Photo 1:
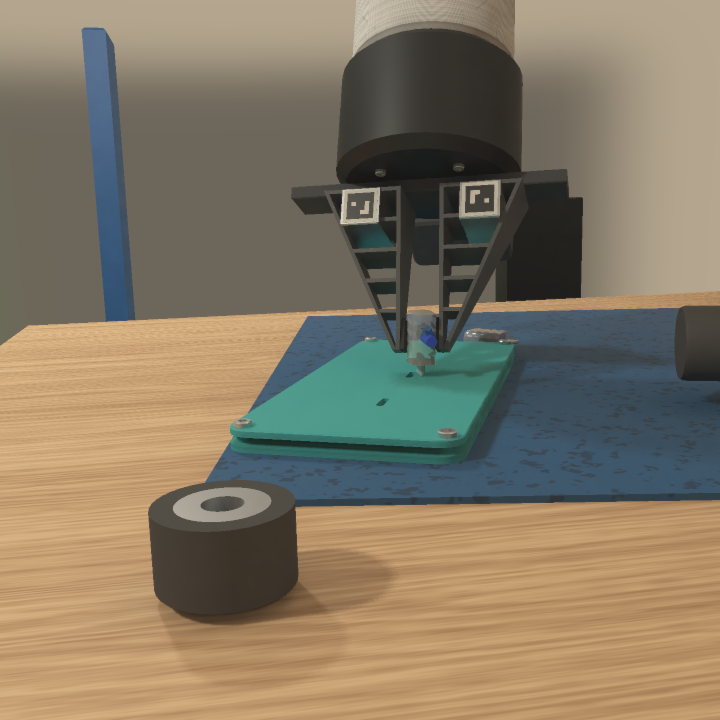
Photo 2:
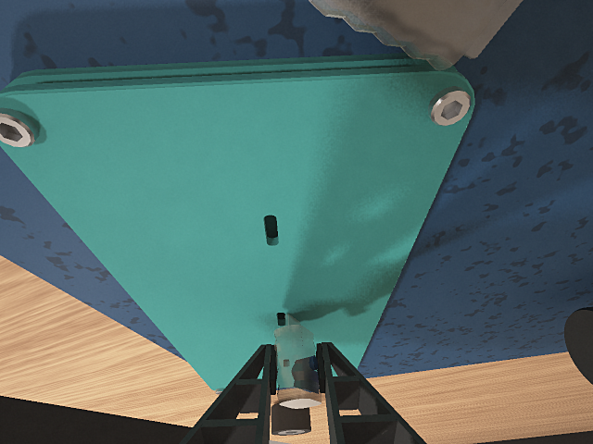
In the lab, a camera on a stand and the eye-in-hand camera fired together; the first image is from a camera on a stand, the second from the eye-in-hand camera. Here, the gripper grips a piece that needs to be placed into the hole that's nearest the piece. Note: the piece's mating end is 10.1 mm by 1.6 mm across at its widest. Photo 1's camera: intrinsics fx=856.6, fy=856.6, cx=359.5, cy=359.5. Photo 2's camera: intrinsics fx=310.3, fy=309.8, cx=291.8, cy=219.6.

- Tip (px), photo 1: [420, 373]
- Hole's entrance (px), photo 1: [410, 374]
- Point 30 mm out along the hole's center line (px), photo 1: [409, 305]
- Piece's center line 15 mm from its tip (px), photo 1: [421, 339]
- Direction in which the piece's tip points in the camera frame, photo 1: [0.00, 0.98, 0.21]
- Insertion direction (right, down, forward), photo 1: [0.03, 0.98, 0.19]
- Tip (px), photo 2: [292, 318]
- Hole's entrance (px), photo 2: [281, 319]
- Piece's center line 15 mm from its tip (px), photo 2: [297, 362]
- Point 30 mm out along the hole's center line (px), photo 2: [284, 416]
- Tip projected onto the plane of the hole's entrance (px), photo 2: [292, 317]
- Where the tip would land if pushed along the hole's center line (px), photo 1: [420, 374]

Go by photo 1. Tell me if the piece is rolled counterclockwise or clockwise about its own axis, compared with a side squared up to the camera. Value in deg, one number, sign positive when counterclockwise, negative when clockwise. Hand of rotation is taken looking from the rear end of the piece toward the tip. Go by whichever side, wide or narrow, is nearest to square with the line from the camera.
15

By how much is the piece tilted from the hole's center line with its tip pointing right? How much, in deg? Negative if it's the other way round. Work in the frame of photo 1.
-2

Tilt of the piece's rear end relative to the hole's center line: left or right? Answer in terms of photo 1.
Right

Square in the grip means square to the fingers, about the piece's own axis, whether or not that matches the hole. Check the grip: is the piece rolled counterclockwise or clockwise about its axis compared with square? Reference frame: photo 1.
Counterclockwise

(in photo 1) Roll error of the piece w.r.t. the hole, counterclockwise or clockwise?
Counterclockwise

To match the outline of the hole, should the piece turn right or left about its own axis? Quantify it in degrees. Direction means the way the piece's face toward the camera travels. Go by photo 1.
Left, 26 degrees
